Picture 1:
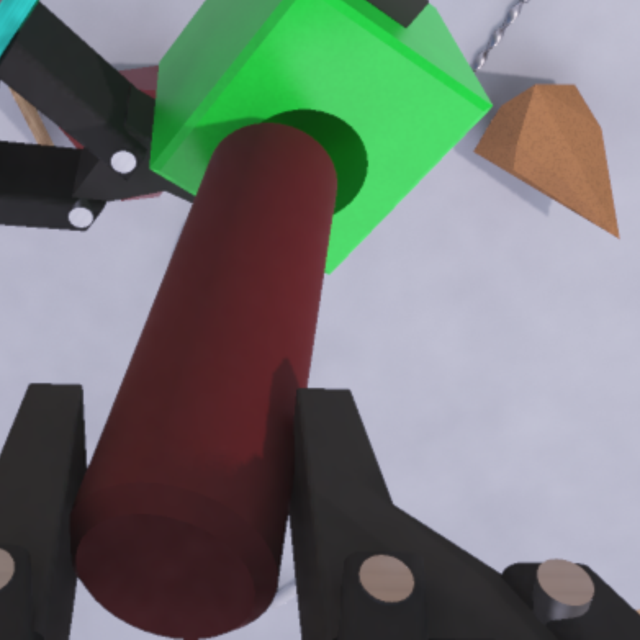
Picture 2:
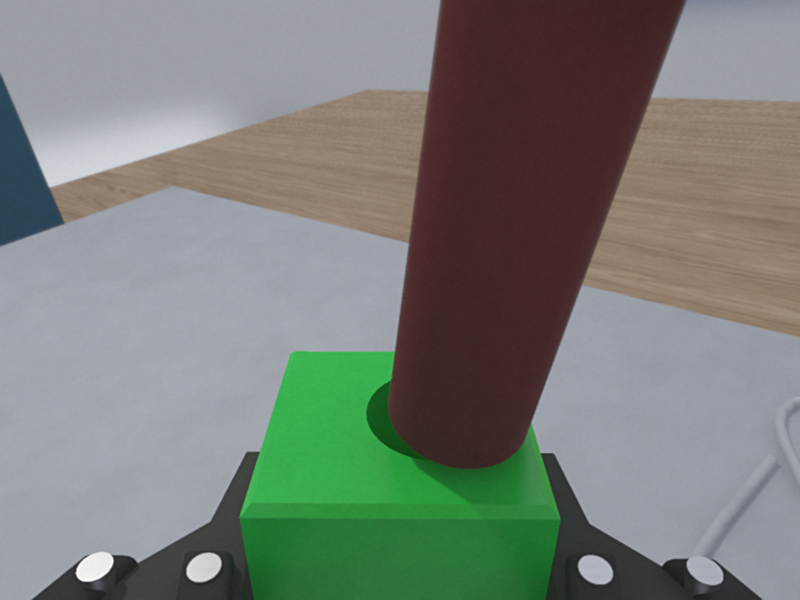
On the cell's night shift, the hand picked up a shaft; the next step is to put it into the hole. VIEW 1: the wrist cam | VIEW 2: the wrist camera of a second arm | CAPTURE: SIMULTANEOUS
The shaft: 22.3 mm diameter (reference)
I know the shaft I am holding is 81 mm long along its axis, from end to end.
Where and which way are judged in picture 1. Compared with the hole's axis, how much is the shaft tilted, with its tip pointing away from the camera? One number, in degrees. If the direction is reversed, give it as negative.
3
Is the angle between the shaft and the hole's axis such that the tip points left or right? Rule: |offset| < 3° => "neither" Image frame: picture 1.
right
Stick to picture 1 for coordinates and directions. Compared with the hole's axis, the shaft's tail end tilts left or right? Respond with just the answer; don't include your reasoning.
left
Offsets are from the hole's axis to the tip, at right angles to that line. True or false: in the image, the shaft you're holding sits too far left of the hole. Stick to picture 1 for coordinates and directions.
True
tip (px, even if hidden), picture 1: (273, 175)
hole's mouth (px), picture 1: (300, 168)
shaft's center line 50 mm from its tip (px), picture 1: (220, 369)
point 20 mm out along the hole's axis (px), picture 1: (312, 234)
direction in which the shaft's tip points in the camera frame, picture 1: [0.21, -0.47, 0.86]
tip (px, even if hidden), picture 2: (456, 417)
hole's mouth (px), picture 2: (435, 411)
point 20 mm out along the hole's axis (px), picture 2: (440, 306)
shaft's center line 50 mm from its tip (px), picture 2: (531, 108)
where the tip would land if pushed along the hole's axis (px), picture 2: (455, 427)
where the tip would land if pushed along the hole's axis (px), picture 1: (272, 169)
